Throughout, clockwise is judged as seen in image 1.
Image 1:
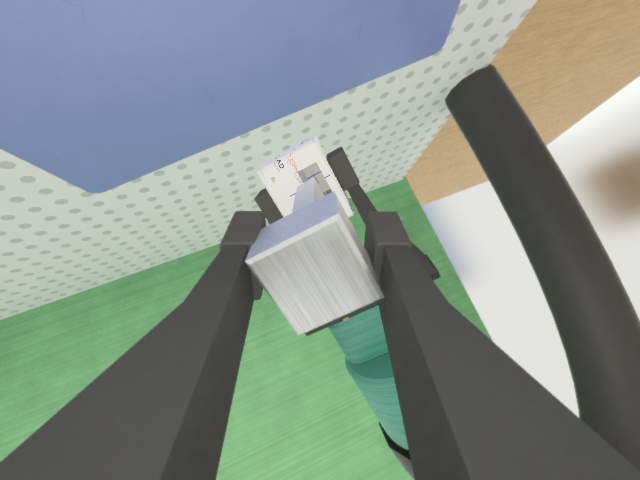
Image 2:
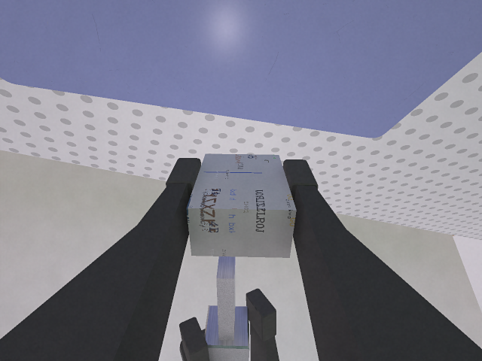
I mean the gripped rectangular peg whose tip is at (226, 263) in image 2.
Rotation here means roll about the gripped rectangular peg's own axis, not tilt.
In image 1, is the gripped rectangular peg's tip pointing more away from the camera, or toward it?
away
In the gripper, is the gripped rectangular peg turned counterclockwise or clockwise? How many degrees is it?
counterclockwise, 29°
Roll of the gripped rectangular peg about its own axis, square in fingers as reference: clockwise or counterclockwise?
counterclockwise
